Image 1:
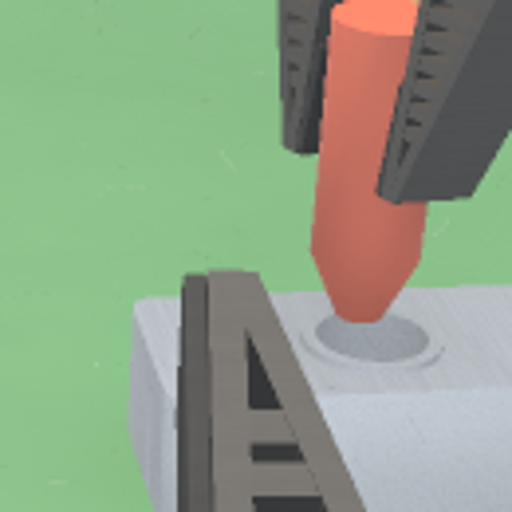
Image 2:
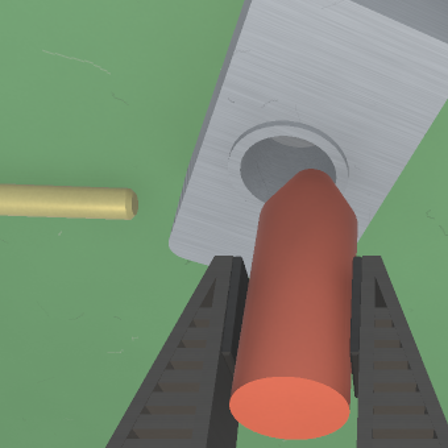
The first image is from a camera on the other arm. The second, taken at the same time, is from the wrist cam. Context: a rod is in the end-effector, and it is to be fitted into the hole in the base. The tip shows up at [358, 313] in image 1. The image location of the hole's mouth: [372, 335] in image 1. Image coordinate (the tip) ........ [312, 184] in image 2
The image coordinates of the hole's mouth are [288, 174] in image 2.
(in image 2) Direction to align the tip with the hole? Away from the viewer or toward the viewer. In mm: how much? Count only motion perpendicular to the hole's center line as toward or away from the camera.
0.0 mm
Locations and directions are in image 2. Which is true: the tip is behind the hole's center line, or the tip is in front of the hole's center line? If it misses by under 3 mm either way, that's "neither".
neither
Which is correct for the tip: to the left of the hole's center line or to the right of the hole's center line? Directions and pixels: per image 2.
right
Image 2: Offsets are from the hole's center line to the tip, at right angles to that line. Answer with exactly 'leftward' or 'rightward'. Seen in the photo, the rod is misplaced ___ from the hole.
rightward
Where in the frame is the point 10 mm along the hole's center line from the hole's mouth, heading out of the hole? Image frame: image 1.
[378, 281]
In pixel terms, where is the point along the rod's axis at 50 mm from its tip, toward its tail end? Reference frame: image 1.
[389, 25]
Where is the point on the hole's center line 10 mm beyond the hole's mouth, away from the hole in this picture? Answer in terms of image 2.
[283, 209]
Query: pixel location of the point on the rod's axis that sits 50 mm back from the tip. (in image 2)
[290, 401]
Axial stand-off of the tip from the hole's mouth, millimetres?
1.9 mm
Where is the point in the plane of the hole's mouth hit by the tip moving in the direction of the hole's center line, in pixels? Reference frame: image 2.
[313, 178]
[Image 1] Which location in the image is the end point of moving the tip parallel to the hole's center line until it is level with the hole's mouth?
[357, 323]
